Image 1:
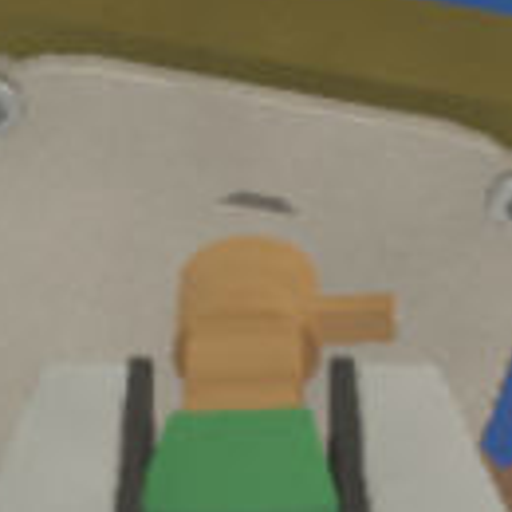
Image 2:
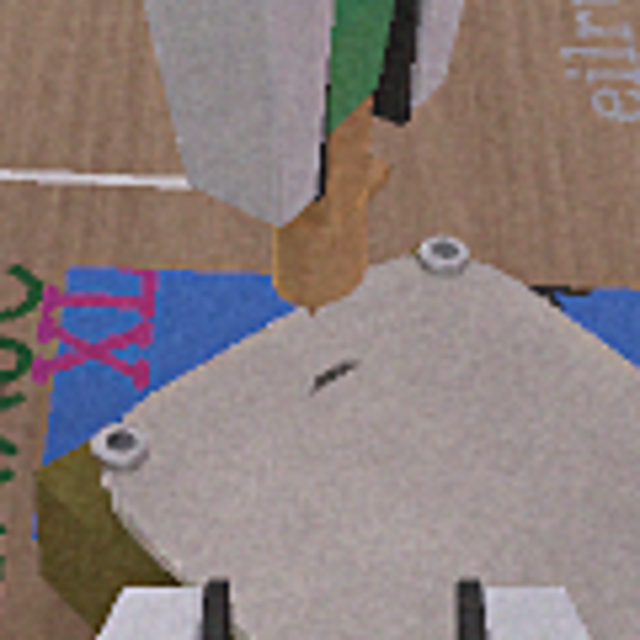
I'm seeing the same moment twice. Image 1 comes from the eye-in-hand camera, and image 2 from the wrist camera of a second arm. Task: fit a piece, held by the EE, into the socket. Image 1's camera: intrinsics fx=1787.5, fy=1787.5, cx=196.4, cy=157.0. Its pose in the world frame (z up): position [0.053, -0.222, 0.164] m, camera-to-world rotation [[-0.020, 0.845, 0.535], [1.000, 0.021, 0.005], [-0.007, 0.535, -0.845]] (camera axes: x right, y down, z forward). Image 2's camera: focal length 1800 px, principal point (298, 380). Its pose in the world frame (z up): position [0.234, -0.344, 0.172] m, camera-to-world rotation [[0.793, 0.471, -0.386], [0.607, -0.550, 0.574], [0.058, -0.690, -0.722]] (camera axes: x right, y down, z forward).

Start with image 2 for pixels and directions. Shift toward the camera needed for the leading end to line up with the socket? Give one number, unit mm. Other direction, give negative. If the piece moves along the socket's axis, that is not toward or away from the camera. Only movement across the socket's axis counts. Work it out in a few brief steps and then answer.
Image 2: leading end at (320, 301), socket at (333, 373)
Image 1: leading end at (249, 254), socket at (260, 202)
Let g be the gap along the axis, d the offset away from image 2's camera, and s the offset to the right in image 2
s ≈ -2.5 mm
In image 2 it looks 8.3 mm out along the axis: 0.7 g + 0.72 d + 0.01 s = 8.3
In image 1 it looks 4.8 mm out along the axis: 0.56 g - 0.4 d + 0.73 s = 4.8
Solving: g = 11.9 mm, d = 0.0 mm
Answer: 0.0

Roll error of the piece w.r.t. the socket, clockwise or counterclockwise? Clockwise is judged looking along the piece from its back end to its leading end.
Counterclockwise

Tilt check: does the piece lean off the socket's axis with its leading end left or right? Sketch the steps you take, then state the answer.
Leading end at (320, 301)
10 mm back along its center line: (319, 237)
If it were straight, that would be at (326, 237)
The difference has a component of 6.1 px left
At about 8.85 px/mm, that's 6.1 / 8.85 = 0.7 mm
Its back end leans asin(0.7 / 10) = 4° that way, so its leading end points right
Answer: Right

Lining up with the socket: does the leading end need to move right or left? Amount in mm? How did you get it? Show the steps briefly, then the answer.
Leading end at (320, 301), socket at (333, 373)
Gap along the axis ≈ 12.0 mm
Pushed straight in, it lands at (313, 371)
Its miss has a component of 20.3 px left
Scale that way ≈ 8.22 px/mm
Offset = 20.3 / 8.22 = 2.5 mm
Answer: Right, 2.5 mm
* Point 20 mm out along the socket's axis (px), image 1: (265, 325)
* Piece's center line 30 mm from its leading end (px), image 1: (243, 456)
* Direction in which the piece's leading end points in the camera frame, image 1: [0.04, -0.48, 0.87]
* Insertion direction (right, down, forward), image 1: [0.01, -0.53, 0.85]
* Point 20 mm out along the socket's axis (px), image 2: (346, 252)
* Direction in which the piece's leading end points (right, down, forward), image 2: [0.01, 0.69, 0.72]
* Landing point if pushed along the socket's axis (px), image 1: (247, 184)

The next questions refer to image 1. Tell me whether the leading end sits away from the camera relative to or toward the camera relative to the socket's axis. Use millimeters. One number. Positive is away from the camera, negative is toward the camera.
-2.2
